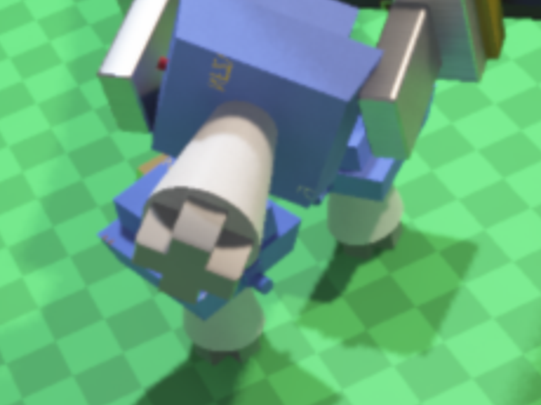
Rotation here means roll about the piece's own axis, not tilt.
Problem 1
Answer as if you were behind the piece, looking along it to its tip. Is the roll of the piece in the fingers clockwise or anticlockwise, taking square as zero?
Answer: anticlockwise
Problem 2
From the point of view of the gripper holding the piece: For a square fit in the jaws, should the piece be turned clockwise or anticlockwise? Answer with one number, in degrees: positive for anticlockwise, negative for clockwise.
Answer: -24
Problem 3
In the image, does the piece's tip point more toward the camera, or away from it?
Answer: toward
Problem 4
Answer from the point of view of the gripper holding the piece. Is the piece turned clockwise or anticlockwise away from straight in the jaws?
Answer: anticlockwise
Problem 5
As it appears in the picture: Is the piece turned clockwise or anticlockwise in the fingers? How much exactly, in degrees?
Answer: clockwise, 24 degrees
